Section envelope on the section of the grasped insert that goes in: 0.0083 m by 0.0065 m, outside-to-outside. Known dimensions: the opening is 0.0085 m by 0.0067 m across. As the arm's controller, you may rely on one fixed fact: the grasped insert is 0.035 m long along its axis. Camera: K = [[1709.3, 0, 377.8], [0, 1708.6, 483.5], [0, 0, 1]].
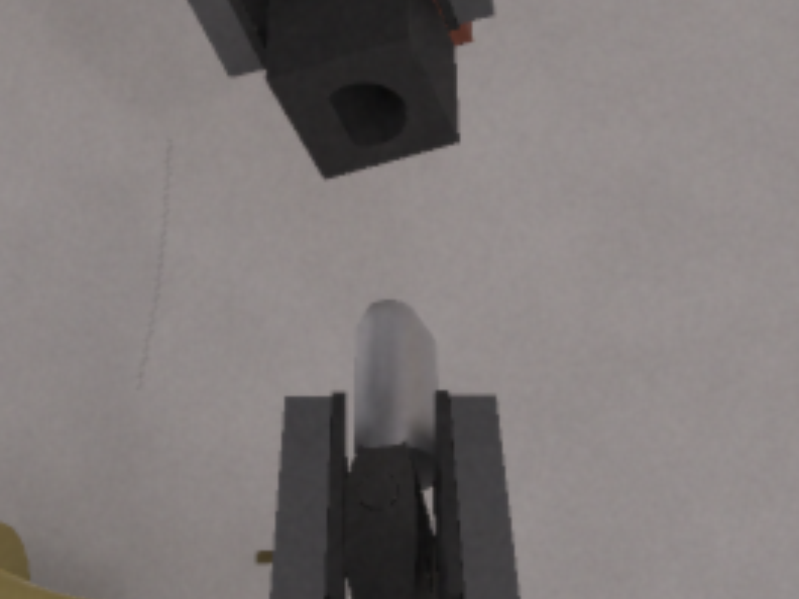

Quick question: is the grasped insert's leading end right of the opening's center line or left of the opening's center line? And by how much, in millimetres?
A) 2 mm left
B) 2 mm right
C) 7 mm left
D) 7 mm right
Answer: B
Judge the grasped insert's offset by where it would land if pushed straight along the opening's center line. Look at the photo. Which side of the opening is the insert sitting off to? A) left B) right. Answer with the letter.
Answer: B
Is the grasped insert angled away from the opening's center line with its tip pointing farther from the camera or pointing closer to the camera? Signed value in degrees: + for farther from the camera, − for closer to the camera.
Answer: -1.5
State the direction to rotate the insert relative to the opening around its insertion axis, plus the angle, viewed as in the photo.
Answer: counterclockwise, 10.1°
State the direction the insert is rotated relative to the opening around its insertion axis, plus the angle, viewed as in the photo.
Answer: clockwise, 10.1°
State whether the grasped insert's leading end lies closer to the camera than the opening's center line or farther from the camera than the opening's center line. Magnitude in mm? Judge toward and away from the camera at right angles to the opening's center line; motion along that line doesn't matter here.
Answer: 2 mm closer
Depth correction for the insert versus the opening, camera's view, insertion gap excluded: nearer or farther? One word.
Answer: farther
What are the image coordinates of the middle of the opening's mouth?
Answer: (364, 115)
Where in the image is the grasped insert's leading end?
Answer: (389, 316)
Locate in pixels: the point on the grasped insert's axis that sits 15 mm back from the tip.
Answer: (390, 459)
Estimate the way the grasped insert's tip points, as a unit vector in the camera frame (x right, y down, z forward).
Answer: [-0.01, -0.85, 0.53]
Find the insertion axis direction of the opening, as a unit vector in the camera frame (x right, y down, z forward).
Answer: [-0.01, -0.83, 0.56]
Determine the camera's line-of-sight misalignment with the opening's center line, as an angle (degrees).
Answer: 44.1
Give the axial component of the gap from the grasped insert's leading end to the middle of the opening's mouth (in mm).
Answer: 27
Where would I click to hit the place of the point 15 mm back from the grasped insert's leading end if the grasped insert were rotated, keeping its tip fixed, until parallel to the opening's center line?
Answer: (390, 457)
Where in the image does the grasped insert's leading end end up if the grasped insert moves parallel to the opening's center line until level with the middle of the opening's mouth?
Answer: (386, 97)
